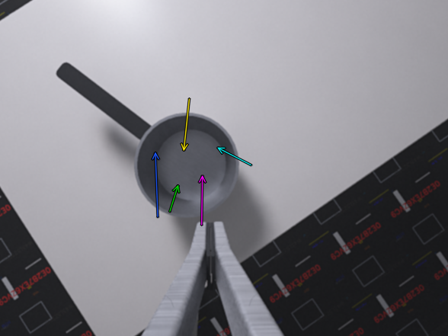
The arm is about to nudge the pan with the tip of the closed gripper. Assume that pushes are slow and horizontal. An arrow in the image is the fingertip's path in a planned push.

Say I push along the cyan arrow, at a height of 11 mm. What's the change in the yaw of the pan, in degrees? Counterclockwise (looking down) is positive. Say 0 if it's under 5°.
10
